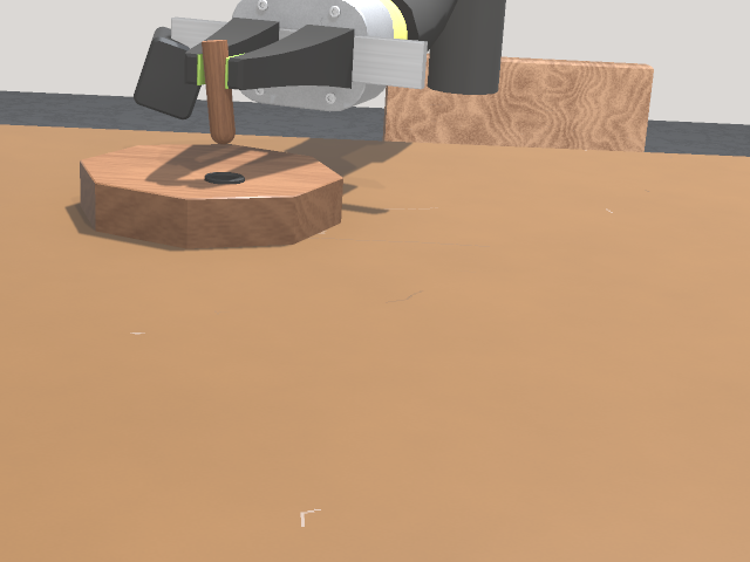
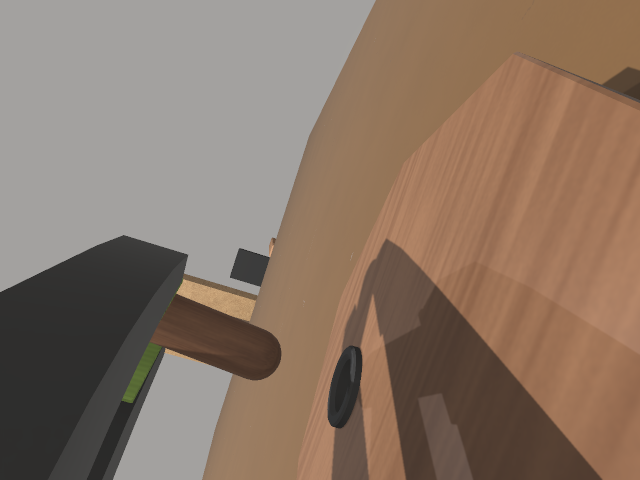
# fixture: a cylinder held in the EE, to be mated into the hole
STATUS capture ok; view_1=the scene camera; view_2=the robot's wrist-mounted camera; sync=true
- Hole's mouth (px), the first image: [224, 176]
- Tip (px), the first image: [224, 144]
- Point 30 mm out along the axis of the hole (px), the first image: [226, 100]
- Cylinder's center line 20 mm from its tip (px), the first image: [219, 92]
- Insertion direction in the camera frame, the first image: [-0.06, 0.96, 0.29]
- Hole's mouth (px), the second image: [339, 384]
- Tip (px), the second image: [278, 362]
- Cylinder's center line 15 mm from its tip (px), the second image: [207, 334]
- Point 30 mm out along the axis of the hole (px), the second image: [191, 343]
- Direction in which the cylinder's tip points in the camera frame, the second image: [0.89, 0.41, 0.18]
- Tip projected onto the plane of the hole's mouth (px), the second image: [339, 380]
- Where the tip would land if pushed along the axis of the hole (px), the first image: [223, 176]

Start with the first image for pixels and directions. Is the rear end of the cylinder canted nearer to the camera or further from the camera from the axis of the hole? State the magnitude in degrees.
4 degrees further

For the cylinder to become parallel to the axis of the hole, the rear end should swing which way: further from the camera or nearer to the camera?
Nearer

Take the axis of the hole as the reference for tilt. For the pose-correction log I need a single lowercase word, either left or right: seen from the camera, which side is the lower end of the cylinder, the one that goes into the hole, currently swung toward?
right

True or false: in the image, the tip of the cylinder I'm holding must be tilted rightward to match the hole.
False
